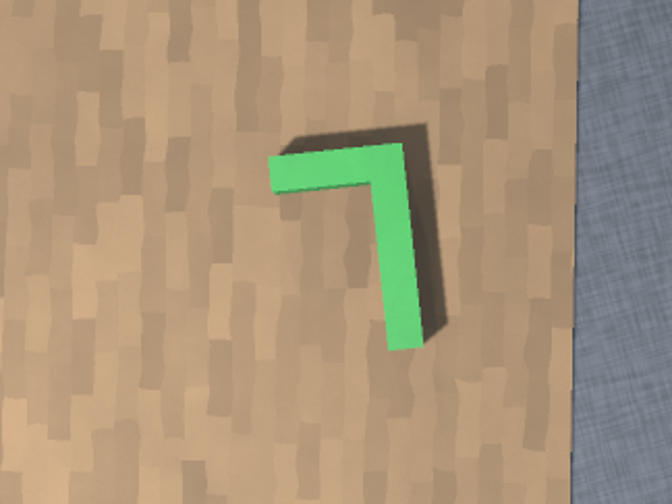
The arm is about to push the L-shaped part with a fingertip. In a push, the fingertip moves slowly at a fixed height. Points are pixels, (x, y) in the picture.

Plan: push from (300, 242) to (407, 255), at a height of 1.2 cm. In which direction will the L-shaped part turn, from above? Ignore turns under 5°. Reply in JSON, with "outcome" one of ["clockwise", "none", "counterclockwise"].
{"outcome": "counterclockwise"}
